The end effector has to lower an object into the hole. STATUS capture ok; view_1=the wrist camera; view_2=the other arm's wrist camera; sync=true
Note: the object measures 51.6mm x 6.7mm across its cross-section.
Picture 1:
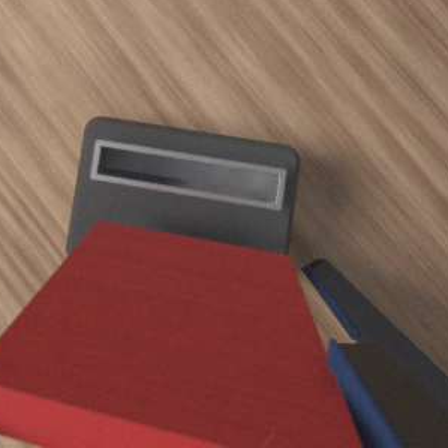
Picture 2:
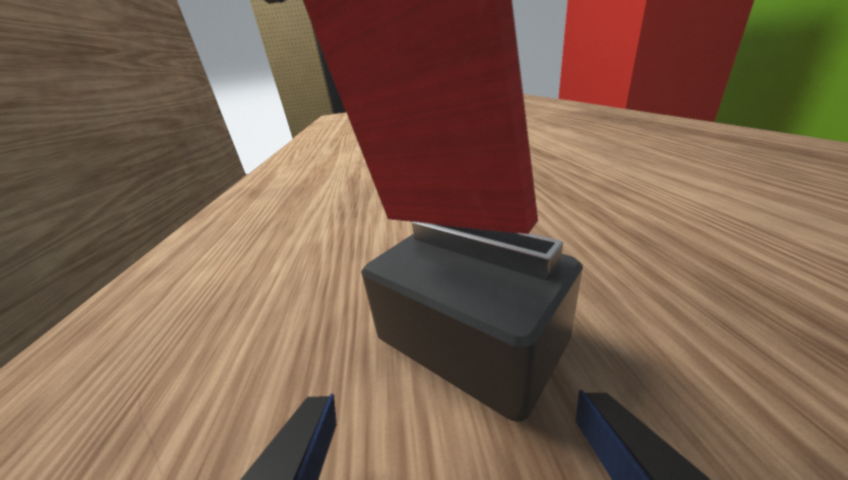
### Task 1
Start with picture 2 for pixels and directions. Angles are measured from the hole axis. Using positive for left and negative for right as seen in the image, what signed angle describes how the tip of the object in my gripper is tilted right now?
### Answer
-10°
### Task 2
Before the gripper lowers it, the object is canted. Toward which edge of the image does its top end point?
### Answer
Left
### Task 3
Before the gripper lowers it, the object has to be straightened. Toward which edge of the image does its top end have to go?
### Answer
Right
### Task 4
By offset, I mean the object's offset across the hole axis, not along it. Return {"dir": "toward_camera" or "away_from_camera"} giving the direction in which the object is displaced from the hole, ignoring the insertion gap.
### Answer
{"dir": "toward_camera"}
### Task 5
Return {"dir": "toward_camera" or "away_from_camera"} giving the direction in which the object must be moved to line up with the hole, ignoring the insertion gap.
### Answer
{"dir": "away_from_camera"}
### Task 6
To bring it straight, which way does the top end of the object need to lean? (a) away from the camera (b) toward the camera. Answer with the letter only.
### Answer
a
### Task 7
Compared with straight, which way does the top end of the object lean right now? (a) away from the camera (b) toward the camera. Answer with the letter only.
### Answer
b
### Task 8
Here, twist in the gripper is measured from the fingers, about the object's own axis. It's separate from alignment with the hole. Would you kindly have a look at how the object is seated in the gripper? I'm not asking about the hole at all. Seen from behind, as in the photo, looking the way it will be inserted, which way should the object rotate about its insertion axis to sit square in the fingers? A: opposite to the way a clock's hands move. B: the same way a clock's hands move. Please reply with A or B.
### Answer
A
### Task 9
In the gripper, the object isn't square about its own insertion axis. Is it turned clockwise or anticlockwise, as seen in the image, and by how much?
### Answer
clockwise, 8°
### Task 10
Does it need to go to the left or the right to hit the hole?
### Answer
right
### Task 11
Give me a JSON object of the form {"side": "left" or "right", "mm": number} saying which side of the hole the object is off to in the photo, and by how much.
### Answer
{"side": "left", "mm": 8.8}
